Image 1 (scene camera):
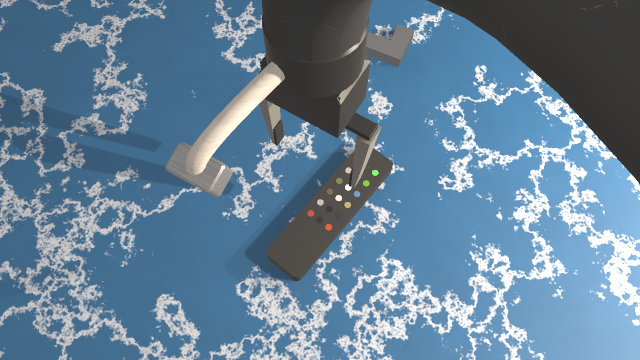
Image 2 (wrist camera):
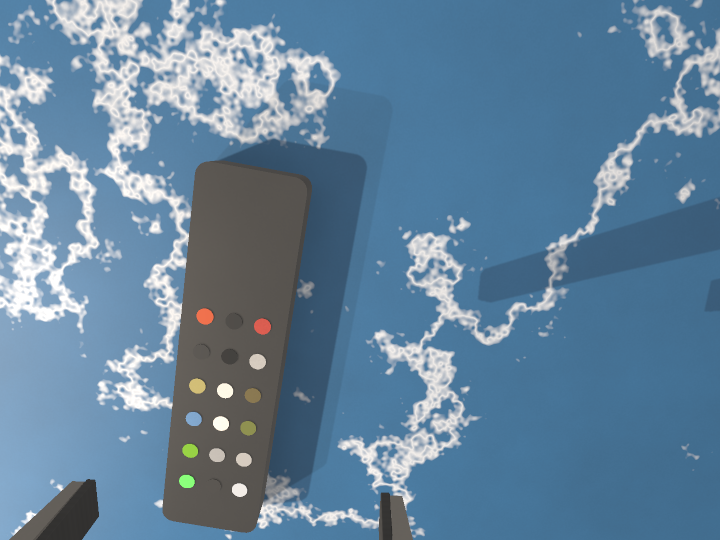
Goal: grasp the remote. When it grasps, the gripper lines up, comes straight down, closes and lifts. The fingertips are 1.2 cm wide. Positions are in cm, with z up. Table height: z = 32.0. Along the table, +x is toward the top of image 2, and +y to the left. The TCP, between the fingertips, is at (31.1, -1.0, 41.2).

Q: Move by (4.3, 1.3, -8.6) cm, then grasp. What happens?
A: It's held firmly, and lifts cleanly.

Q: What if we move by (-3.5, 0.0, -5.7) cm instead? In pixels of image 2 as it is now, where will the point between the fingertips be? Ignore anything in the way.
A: (279, 479)
